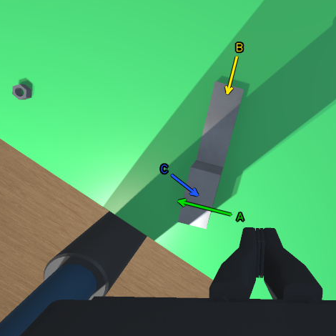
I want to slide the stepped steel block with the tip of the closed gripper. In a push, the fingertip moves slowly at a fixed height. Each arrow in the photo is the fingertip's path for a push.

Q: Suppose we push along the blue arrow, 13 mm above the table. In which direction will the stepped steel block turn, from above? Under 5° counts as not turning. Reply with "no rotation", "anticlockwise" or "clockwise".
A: anticlockwise
